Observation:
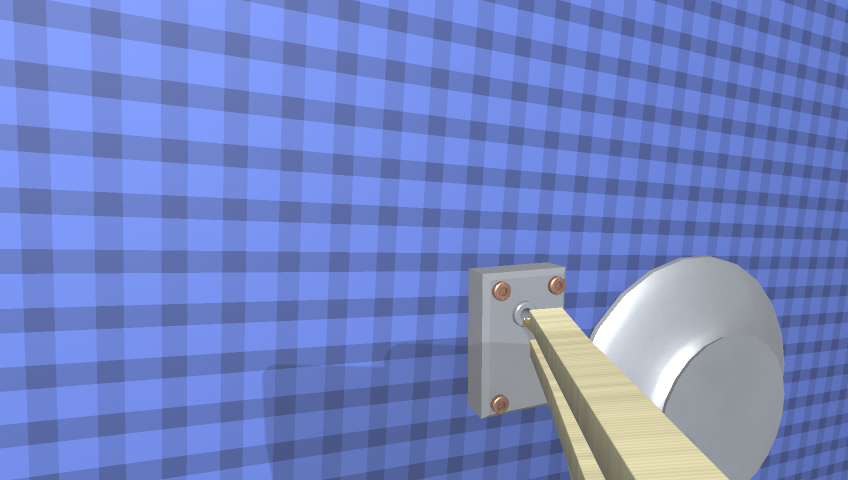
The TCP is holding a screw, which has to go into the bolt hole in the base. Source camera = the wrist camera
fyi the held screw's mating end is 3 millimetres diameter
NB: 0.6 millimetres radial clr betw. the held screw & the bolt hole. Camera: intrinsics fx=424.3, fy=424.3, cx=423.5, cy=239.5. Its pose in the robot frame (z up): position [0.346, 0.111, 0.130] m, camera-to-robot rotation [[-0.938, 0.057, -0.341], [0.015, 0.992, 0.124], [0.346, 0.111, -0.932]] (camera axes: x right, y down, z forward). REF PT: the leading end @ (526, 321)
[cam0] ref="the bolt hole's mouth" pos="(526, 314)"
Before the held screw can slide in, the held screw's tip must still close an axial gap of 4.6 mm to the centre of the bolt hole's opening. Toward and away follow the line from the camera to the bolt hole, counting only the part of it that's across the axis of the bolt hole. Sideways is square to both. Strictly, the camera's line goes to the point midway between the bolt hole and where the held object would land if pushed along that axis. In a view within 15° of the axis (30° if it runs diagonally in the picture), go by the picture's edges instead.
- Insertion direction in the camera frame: [-0.35, -0.11, 0.93]
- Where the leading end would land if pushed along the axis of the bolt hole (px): (518, 317)
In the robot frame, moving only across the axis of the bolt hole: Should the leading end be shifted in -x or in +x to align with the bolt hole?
-x
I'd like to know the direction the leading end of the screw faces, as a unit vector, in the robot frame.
[-0.04, -0.17, -0.98]
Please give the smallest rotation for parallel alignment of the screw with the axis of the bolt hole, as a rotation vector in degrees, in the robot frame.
[10, -2, 0]
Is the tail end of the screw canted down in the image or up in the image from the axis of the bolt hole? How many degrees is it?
Can't tell exactly from this view: somewhere between 23° up and 18° down. A closer look or another angle would help.
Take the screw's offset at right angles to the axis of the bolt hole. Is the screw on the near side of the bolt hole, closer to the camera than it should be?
Yes
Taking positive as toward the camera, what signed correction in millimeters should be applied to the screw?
-2.6 mm
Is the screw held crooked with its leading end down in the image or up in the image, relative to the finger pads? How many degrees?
Hard to tell from this view: probably between 38° up and 25° down. I'd look again from closer, or from another side.
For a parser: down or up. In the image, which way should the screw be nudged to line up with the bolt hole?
up
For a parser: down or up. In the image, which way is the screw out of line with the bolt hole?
down
